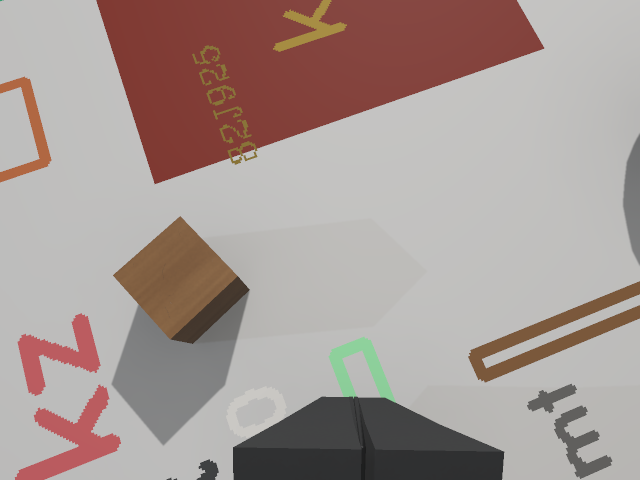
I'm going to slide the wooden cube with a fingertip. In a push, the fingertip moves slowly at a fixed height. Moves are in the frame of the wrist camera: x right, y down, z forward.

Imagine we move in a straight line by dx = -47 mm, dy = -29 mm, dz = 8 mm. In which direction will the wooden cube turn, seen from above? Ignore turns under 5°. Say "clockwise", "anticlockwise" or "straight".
clockwise

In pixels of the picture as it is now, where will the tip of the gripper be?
[197, 317]

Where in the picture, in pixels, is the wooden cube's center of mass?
[186, 283]

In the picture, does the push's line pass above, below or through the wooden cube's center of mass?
Below it
